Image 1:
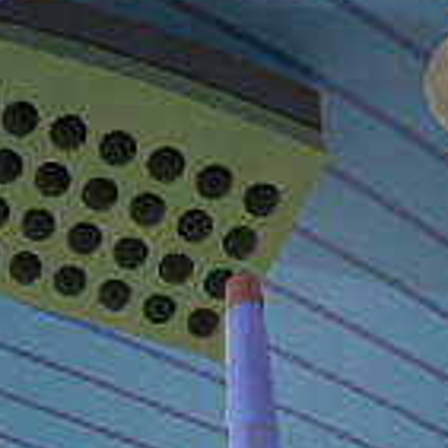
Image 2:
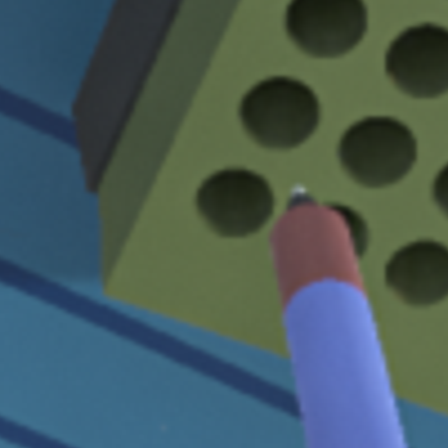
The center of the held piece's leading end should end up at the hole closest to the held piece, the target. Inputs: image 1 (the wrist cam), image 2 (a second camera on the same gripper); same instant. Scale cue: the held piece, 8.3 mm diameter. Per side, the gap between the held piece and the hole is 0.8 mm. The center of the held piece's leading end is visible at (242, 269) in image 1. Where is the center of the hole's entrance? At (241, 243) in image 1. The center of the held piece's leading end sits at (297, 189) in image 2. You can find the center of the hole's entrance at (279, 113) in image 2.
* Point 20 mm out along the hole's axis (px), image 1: (242, 272)
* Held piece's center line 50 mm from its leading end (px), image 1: (249, 377)
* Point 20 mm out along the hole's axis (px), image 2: (298, 190)
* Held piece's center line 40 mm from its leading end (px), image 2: (344, 393)
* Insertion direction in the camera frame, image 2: [0.01, -0.66, 0.75]
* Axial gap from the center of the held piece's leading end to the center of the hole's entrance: 19.1 mm
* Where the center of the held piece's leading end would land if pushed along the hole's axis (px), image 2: (279, 116)
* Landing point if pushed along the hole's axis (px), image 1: (241, 241)
